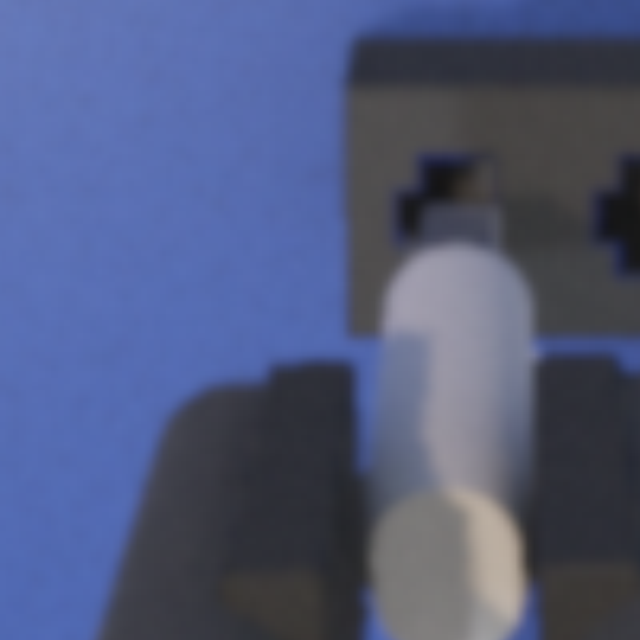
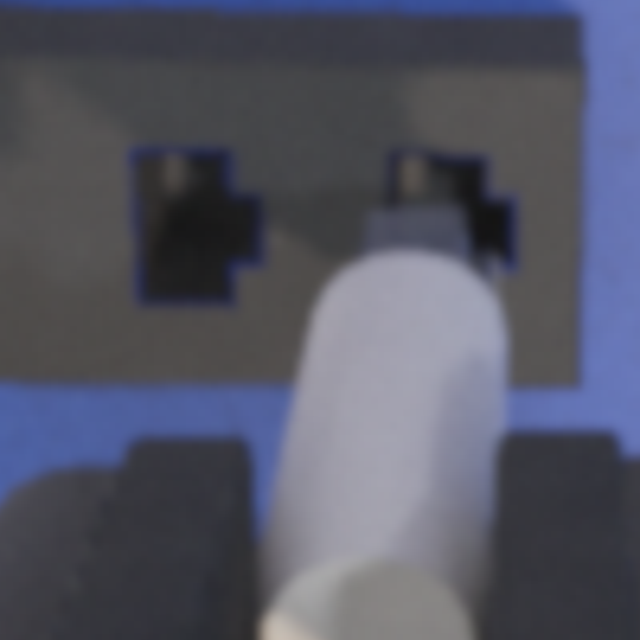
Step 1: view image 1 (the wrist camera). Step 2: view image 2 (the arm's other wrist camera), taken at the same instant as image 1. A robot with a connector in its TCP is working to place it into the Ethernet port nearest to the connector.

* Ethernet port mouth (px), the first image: [456, 217]
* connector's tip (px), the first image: [463, 264]
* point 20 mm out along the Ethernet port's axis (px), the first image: [452, 299]
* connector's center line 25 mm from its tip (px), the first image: [457, 381]
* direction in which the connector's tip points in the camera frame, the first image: [0.03, -0.19, 0.98]
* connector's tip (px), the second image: [420, 286]
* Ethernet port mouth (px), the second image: [439, 232]
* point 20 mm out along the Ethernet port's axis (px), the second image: [427, 325]
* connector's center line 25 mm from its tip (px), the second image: [402, 424]
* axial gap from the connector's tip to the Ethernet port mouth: 12.0 mm
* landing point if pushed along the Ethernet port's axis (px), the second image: [428, 232]
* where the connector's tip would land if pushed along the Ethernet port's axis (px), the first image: [465, 216]
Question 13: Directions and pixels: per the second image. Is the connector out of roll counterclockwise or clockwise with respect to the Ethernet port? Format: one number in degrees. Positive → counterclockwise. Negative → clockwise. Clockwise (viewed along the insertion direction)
1.8
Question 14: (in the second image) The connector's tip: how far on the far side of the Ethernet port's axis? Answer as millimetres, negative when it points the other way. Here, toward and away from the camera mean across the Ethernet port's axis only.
0.2
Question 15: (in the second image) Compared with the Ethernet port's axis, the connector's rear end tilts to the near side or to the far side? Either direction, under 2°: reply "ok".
ok
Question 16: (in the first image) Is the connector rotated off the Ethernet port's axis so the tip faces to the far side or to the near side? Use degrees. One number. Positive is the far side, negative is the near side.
0.2
